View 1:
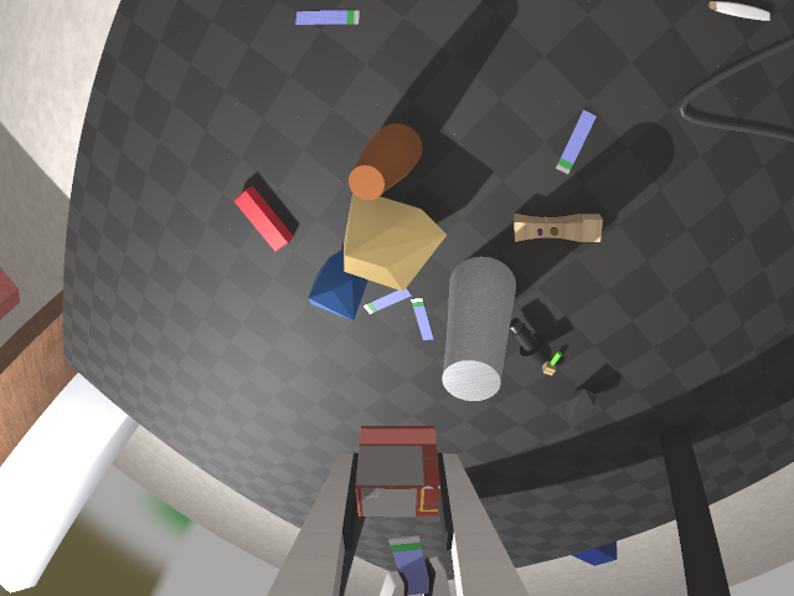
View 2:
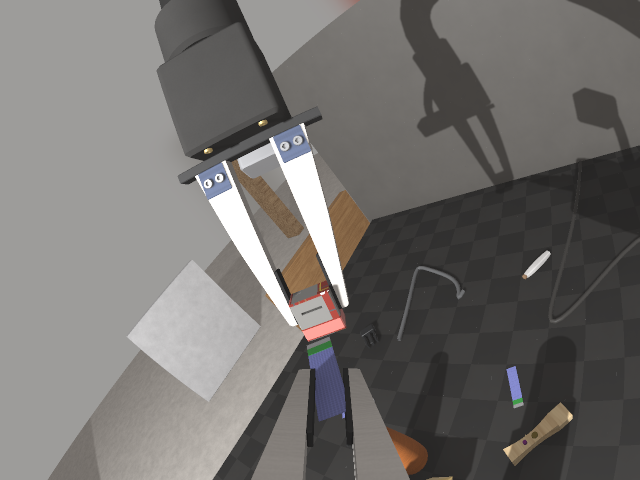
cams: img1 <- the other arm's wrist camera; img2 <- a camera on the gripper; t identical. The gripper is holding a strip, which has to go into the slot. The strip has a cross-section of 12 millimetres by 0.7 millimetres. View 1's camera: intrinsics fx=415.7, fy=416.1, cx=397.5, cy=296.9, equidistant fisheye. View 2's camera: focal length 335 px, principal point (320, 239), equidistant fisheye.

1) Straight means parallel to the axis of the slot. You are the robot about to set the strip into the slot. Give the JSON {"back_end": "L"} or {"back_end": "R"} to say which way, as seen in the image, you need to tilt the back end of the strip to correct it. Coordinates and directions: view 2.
{"back_end": "L"}
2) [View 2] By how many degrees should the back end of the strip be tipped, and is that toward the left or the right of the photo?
7°, toward the left.
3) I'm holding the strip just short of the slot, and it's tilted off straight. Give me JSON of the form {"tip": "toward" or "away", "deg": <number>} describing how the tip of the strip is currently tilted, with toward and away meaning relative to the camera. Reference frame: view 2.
{"tip": "away", "deg": 5}
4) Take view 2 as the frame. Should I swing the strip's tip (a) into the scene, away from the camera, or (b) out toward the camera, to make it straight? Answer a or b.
b
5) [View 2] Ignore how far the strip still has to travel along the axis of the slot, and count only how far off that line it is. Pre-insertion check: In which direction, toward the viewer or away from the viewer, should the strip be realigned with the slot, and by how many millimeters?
Toward the viewer, 0.8 mm
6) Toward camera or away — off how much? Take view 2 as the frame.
0.8 mm away from the camera.
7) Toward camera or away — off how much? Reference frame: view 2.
0.8 mm away from the camera.
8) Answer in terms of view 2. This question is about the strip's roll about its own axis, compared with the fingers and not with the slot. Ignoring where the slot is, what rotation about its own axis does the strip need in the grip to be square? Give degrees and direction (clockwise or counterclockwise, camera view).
21° clockwise
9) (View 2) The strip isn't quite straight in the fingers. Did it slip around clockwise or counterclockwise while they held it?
It slipped around counterclockwise, 21 degrees.
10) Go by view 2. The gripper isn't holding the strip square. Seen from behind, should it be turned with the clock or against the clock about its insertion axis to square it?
It should be turned with the clock.
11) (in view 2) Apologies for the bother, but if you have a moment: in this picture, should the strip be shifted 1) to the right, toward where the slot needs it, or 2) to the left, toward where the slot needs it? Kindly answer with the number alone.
2
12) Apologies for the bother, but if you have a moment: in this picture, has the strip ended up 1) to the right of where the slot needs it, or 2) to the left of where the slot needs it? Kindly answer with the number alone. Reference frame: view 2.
1
